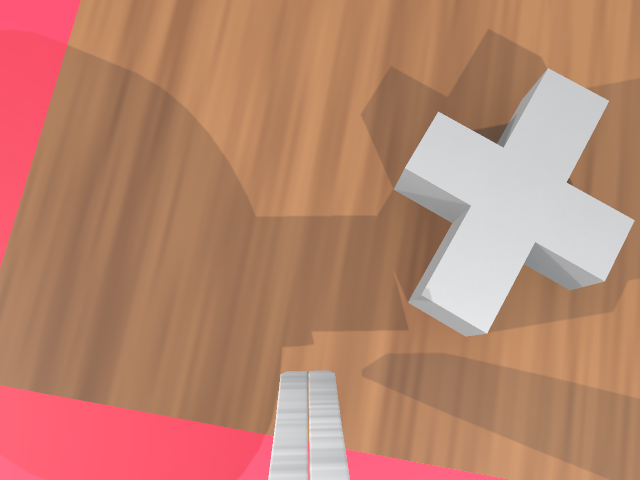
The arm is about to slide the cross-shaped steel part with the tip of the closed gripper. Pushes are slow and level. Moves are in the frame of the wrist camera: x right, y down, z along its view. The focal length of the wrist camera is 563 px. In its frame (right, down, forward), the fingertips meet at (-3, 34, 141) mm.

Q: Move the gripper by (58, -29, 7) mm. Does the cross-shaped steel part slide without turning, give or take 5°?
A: No
